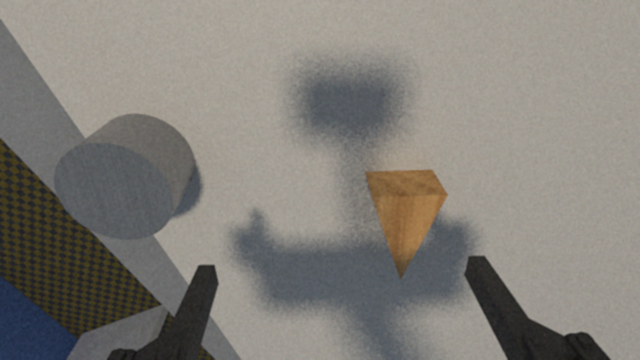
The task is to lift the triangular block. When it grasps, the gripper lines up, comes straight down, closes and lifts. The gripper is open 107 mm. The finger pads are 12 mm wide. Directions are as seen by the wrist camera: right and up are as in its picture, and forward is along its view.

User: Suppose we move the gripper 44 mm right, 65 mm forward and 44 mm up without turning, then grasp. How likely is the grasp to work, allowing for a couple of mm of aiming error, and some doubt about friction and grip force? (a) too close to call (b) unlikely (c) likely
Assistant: a

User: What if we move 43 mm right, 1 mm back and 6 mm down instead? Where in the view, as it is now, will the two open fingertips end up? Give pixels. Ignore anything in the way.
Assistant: [317, 290] and [568, 281]

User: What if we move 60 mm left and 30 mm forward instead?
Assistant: [115, 259] and [325, 252]

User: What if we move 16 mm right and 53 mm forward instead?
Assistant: [270, 250] and [456, 244]

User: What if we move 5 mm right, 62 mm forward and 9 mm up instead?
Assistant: [254, 232] and [433, 227]
